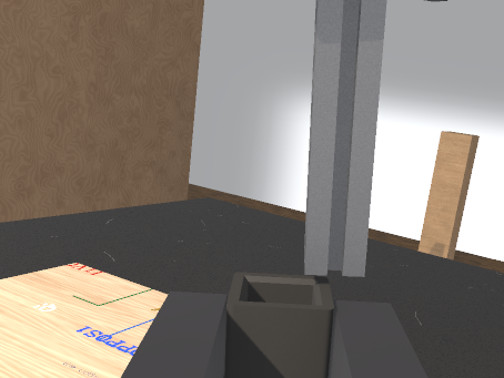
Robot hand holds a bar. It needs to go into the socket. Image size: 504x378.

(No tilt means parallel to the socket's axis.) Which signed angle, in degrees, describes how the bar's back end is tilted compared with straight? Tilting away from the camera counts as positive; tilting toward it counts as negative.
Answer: -2°
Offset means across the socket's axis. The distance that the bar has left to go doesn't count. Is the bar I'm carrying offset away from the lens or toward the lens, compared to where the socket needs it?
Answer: It's offset away from the lens.
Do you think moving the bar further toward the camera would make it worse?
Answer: No
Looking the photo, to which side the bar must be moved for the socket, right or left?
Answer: Left
